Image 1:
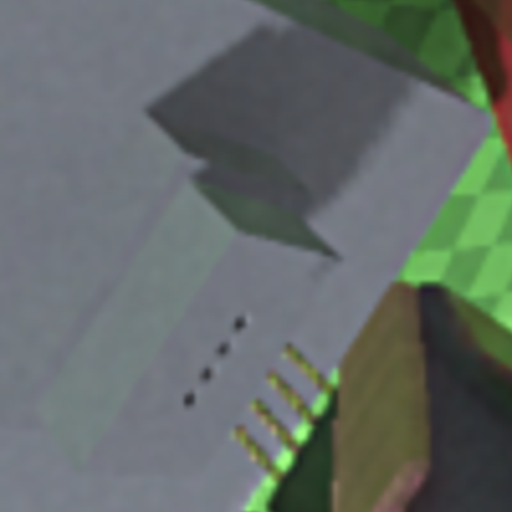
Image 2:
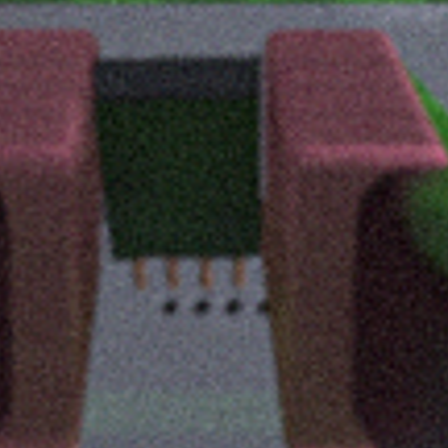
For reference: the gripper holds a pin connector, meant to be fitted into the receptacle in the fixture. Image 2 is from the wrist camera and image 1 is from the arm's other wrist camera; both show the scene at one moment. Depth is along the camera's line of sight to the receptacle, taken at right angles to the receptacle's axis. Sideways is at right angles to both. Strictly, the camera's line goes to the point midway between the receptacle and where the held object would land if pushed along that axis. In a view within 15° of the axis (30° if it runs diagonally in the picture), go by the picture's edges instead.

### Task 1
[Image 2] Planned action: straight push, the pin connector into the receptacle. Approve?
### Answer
No. Swing the pin connector's back end 2.1° right, pivoting on its tip. Move the pin connector 2.1 mm right and 1.8 mm away from the camera. Then guide it straight in.
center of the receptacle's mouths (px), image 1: (217, 360)
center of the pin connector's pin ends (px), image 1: (262, 389)
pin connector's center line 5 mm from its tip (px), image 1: (300, 430)
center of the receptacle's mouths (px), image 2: (215, 305)
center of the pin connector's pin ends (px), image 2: (189, 284)
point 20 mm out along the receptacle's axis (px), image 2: (219, 169)
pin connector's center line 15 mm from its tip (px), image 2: (183, 178)
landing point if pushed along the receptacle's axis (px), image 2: (189, 324)
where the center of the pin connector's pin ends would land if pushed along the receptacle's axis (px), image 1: (218, 337)

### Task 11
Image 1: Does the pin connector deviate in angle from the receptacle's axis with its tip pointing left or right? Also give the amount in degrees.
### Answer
2.0° left
